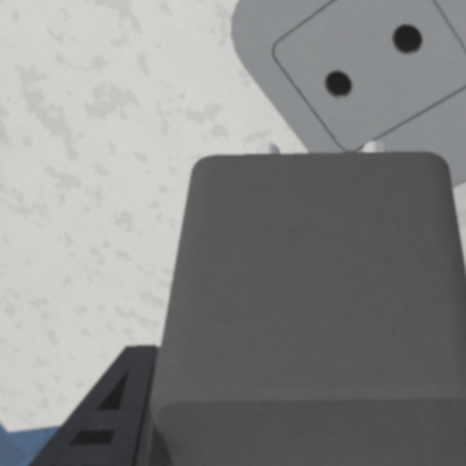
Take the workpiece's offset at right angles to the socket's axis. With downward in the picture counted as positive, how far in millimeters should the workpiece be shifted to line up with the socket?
-1.0 mm

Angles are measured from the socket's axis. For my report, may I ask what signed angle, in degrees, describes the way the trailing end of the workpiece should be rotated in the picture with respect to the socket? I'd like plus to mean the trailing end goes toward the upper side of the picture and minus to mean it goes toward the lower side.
+9°

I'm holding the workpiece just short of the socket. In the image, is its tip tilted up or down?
Up

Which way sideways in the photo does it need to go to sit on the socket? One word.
left

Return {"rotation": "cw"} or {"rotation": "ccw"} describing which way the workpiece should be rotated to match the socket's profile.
{"rotation": "ccw"}

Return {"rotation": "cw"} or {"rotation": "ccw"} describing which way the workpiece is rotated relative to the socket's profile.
{"rotation": "cw"}

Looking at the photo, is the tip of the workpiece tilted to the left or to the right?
To the left.

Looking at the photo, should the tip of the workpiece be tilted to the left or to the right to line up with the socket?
To the right.

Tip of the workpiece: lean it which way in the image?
Right
